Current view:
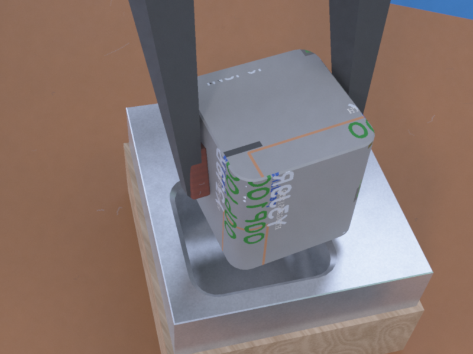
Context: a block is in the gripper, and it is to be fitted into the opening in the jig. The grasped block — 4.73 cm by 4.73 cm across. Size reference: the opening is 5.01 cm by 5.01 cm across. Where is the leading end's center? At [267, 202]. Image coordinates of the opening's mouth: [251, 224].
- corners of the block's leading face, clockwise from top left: [185, 176], [295, 141], [354, 230], [235, 273]
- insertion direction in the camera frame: [-0.06, 0.64, 0.77]
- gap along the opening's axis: 0.75 cm
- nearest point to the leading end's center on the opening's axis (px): [252, 212]
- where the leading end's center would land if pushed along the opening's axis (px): [266, 214]
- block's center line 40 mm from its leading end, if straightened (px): [279, 127]
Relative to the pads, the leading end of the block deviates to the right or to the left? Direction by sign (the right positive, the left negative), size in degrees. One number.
2
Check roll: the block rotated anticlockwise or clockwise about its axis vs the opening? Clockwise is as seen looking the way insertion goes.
anticlockwise
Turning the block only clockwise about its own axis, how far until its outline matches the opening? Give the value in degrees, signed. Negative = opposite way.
9
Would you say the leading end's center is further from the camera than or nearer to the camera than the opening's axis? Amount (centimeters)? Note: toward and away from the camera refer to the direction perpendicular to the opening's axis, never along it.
further, 0.54 cm
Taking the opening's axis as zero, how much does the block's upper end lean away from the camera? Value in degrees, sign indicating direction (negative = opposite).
-1
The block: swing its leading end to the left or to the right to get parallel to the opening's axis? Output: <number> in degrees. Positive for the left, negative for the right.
1
